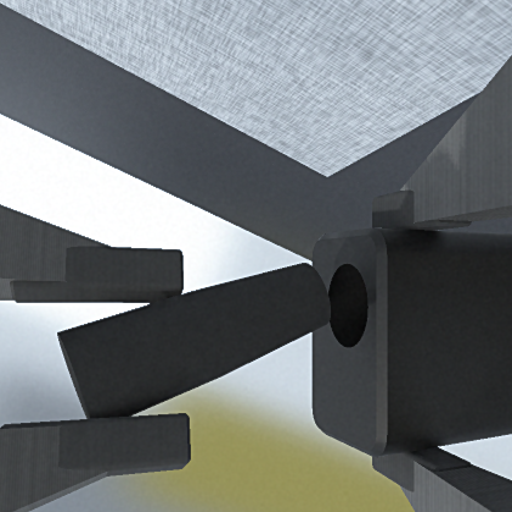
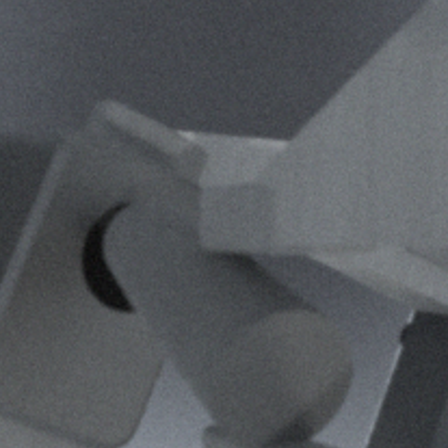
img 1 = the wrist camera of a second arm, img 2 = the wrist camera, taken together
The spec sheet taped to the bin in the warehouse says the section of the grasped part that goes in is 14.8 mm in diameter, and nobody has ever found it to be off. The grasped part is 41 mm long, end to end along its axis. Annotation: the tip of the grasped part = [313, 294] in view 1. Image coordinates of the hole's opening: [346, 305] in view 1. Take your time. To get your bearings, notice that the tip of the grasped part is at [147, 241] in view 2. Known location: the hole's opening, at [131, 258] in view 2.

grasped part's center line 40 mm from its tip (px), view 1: [80, 380]
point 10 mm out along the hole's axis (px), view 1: [295, 307]
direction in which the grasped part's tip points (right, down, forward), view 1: [0.83, -0.30, 0.47]
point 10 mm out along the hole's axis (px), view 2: [167, 264]
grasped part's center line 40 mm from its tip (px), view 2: [280, 379]
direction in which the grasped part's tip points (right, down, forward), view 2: [-0.35, -0.32, 0.88]
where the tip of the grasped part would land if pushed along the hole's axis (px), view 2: [126, 238]
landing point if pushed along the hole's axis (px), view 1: [342, 293]
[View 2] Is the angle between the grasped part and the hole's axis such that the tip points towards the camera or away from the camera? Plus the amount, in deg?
away, 5°
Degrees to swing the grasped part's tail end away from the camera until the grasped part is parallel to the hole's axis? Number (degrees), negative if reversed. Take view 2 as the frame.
5
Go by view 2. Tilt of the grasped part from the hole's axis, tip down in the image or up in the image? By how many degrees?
up, 17°
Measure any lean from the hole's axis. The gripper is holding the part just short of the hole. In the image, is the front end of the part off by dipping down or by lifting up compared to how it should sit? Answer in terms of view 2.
up
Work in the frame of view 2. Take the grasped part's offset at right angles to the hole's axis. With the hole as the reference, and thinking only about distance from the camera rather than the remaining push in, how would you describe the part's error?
Closer to the camera than the target
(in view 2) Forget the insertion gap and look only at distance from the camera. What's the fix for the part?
Move it away from the camera.
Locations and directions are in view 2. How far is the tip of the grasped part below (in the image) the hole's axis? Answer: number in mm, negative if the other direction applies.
-2
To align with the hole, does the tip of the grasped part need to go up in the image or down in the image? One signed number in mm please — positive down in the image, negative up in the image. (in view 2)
2
